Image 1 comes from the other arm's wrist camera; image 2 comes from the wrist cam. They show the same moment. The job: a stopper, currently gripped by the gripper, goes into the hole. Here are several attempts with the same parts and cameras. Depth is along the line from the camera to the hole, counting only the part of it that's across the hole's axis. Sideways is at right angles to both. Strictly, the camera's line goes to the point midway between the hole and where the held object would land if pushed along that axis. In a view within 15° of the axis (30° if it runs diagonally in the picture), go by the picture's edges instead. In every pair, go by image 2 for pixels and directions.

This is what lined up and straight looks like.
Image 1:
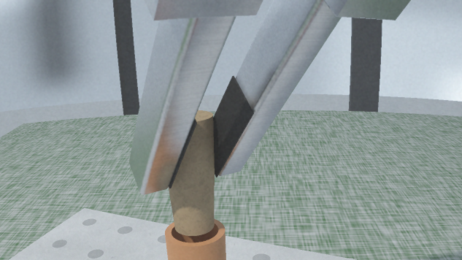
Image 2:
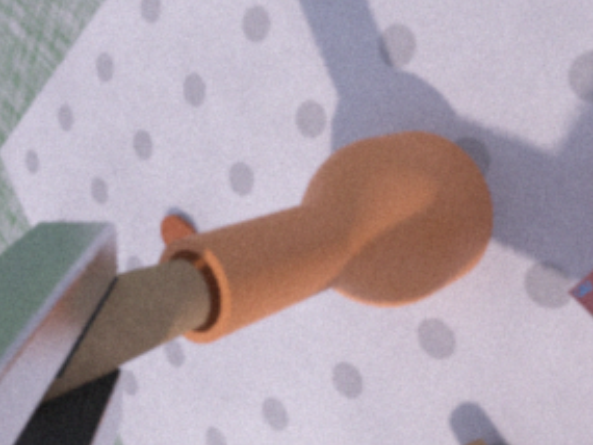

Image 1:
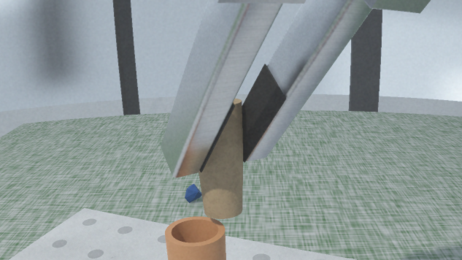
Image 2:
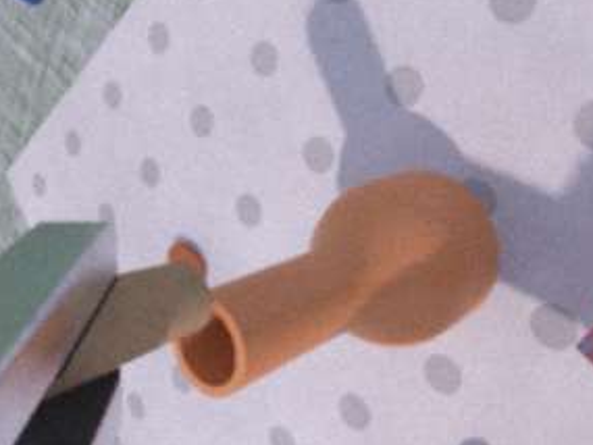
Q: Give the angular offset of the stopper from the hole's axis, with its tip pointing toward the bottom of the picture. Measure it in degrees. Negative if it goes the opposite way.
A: +1

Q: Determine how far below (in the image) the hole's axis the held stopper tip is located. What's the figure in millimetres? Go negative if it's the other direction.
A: -12.3

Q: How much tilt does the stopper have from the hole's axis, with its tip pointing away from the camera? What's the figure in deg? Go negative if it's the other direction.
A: -2

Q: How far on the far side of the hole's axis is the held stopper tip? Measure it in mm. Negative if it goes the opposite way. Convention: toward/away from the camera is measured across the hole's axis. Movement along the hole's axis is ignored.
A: -6.3

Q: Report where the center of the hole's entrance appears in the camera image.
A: [206, 346]

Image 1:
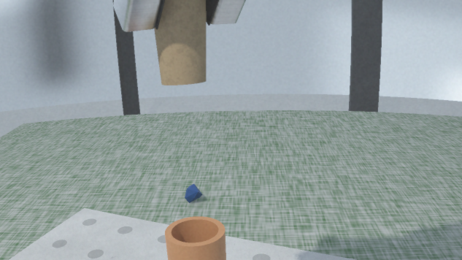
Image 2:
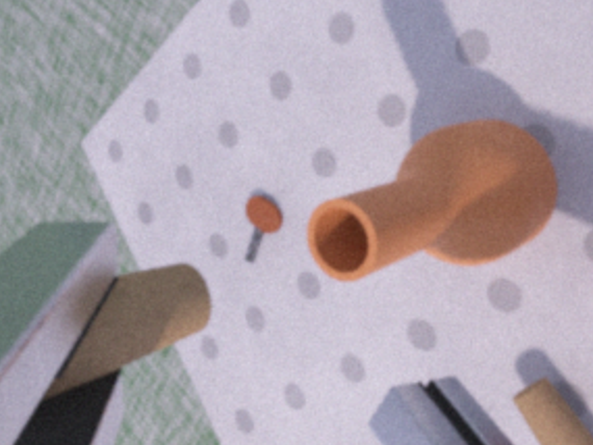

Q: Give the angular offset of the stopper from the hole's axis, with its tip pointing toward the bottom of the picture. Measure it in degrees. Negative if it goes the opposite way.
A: +2

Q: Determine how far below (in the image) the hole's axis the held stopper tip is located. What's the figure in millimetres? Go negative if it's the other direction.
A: +0.1

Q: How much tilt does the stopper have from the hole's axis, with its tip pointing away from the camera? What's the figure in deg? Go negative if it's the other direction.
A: -2

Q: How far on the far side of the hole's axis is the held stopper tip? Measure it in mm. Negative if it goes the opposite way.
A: 0.0

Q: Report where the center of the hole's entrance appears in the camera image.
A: [340, 240]
